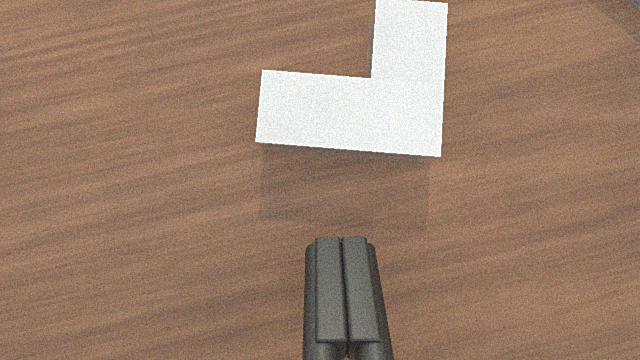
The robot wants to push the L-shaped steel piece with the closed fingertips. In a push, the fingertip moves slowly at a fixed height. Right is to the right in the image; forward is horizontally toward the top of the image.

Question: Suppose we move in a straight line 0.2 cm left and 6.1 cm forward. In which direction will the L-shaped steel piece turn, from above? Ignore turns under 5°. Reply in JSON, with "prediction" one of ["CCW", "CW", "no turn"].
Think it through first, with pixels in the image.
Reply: The push goes from (340, 247) to (335, 101).
In the image, it goes mostly up.
The center of mass is at (366, 97). Projected to the push's height, it's at (367, 93).
The push's line passes left of the center of mass.
Pushing up, left of the center of mass, turns it clockwise.
Answer: {"prediction": "CW"}

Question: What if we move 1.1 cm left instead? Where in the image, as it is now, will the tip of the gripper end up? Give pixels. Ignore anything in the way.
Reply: (312, 247)

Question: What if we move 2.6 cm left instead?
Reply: (276, 247)
